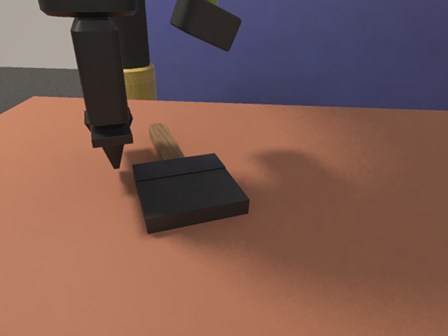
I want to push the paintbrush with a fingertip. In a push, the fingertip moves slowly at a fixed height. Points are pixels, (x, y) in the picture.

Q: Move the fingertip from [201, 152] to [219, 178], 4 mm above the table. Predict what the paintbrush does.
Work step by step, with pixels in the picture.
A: In the picture, it goes mostly down.
The center of mass is at [178, 172].
The push's line passes right of the center of mass.
Pushing down, right of the center of mass, turns it clockwise.
Answer: It slides, and turns clockwise by about 25° (seen from above).
